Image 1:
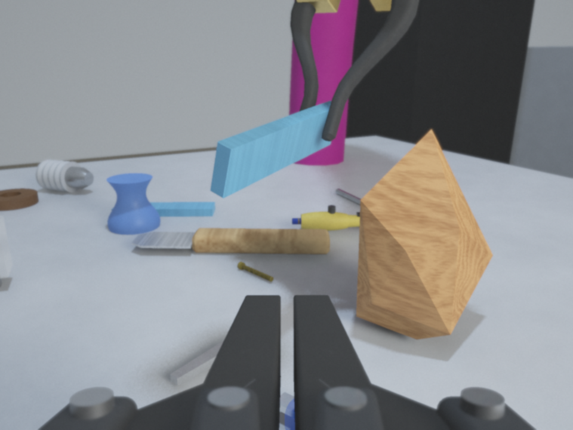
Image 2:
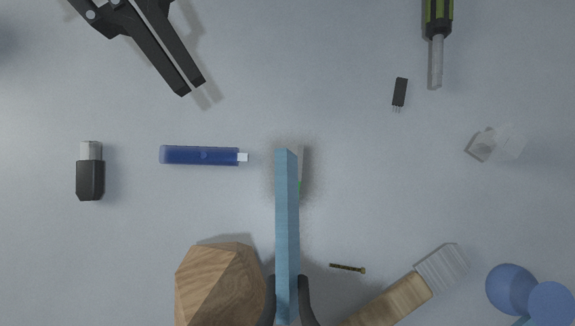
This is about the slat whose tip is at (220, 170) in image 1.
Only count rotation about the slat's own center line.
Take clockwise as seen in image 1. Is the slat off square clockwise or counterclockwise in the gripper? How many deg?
18° clockwise
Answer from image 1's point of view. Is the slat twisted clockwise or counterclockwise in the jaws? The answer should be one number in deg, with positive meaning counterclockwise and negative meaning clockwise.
-18
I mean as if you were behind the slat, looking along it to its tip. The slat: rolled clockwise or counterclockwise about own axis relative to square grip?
counterclockwise
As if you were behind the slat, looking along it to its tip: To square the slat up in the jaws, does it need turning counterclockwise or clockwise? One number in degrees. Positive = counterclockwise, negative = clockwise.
-18
